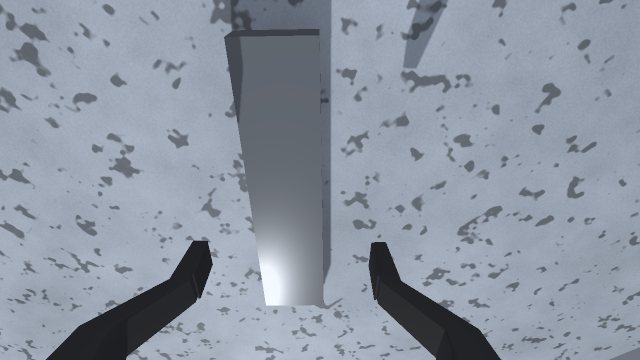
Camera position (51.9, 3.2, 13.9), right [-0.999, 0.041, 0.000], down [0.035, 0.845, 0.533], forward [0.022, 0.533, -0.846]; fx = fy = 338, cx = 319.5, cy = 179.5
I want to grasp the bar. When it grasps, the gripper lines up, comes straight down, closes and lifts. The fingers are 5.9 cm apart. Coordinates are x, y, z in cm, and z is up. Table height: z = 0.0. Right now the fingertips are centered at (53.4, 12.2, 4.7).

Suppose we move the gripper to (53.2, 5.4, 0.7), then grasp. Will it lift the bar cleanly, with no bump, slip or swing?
Yes

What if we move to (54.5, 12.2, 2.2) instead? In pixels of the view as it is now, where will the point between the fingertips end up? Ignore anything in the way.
(268, 213)

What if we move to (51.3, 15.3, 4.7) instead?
(346, 306)
